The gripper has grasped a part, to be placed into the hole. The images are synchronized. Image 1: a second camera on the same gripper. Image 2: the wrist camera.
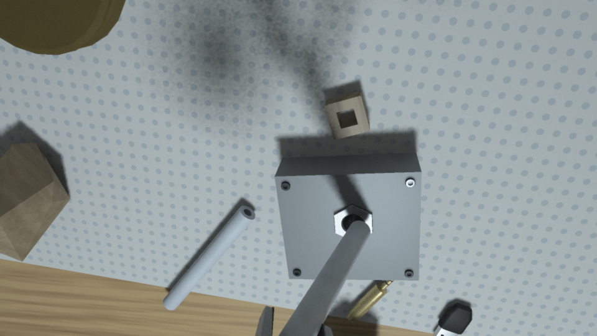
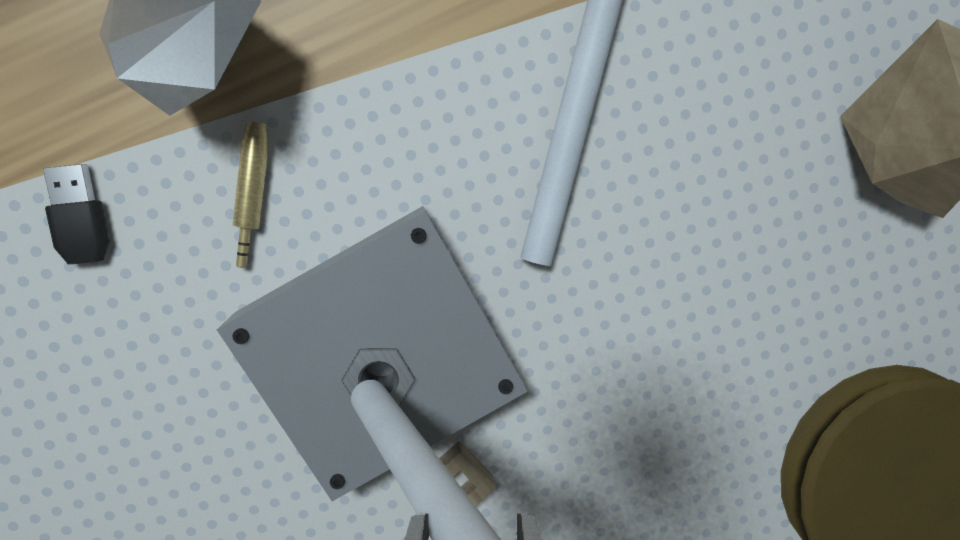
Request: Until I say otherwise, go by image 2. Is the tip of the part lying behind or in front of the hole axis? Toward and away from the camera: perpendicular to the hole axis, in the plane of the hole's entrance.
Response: behind
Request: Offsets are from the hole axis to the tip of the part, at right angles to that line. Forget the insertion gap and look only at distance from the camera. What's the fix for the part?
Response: Move it toward the camera.
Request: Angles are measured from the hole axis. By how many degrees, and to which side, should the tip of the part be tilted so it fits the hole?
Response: 16° to the right
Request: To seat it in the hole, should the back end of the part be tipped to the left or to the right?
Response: left
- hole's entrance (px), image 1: (353, 224)
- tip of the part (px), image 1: (360, 230)
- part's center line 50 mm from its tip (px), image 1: (329, 282)
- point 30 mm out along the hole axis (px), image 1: (351, 259)
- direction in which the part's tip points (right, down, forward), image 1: [0.39, -0.31, 0.87]
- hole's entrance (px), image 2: (378, 380)
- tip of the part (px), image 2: (368, 397)
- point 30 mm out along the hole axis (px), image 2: (374, 416)
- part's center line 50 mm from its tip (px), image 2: (415, 466)
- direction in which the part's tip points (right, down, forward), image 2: [-0.37, -0.18, 0.91]
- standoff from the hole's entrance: 8 mm
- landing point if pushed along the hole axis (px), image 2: (370, 388)
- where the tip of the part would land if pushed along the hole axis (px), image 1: (360, 222)
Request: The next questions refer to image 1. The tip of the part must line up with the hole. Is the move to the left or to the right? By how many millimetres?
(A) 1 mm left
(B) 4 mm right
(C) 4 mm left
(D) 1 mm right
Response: C
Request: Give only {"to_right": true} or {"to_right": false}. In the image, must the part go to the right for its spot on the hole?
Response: {"to_right": false}
